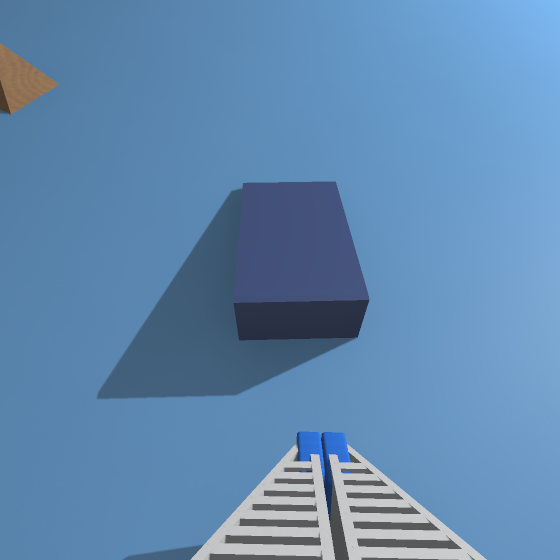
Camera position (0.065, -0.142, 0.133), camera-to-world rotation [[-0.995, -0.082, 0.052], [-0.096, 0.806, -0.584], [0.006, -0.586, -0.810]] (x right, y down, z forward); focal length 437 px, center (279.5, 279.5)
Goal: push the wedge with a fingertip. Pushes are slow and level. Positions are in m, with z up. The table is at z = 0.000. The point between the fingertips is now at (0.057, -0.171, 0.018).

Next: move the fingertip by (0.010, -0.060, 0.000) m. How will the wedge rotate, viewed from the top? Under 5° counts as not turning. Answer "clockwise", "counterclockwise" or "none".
none

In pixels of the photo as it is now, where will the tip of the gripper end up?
(297, 268)

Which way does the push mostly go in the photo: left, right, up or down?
up

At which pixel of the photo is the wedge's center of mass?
(295, 260)

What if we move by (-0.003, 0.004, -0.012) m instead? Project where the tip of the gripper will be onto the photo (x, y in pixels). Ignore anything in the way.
(325, 486)
